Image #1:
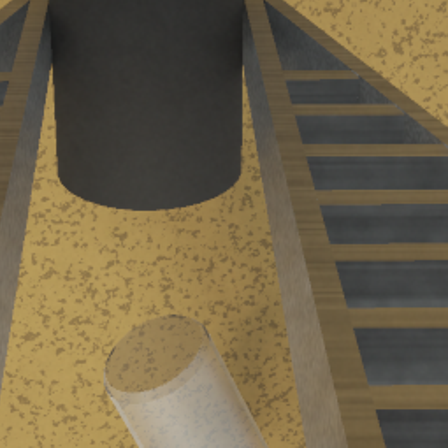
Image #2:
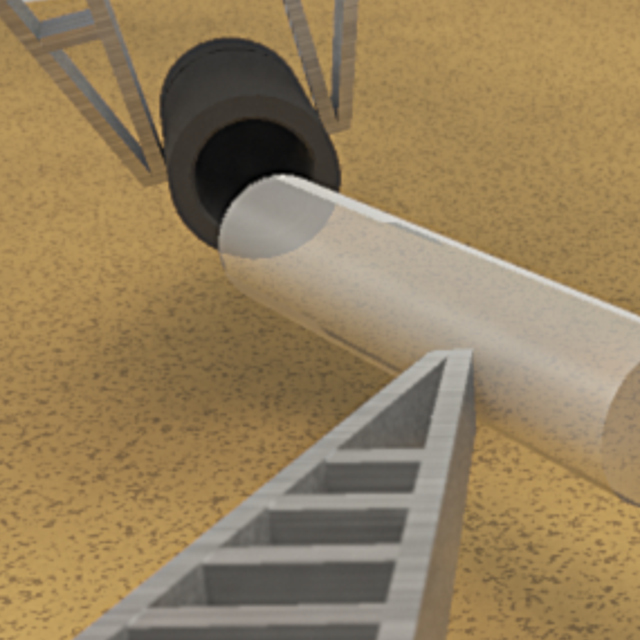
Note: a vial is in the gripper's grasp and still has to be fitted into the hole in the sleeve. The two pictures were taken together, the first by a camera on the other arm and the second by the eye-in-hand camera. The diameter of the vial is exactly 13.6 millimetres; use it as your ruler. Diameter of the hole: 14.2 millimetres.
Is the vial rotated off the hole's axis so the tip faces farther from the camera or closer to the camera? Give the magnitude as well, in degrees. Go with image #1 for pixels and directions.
closer, 5 degrees
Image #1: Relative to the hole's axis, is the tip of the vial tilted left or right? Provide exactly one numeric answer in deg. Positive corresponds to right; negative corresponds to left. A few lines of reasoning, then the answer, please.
Tip at [152, 352]
10 mm back along its center line: [186, 413]
If it were straight, that would be at [154, 424]
The difference has a component of 32.4 px right
At about 8.42 px/mm, that's 32.4 / 8.42 = 3.8 mm
Its back end leans asin(3.8 / 10) = 22° that way, so its tip points left
Answer: -22
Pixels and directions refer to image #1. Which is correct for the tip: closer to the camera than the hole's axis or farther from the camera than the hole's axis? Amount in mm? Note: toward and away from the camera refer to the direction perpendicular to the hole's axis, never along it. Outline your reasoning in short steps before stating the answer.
Image #1: tip at [152, 352], hole at [149, 166]
Image #2: tip at [274, 237], hole at [255, 178]
Let g be the gap along the axis, d the offset away from image #1's camera, and s the offset to the right in image #1
s ≈ -0.1 mm
In image #1 it looks 21.3 mm out along the axis: 0.9 g - 0.44 d = 21.3
In image #2 it looks 6.4 mm out along the axis: 0.27 g + 0.96 d = 6.4
Solving: g = 23.7 mm, d = 0.0 mm
Answer: 0.0 mm
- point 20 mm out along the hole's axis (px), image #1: [152, 324]
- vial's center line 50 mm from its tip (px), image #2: [571, 378]
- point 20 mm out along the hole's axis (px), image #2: [271, 226]
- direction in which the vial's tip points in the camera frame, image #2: [-0.65, -0.29, 0.70]
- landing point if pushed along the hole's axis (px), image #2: [255, 178]
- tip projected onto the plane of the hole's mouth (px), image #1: [148, 166]
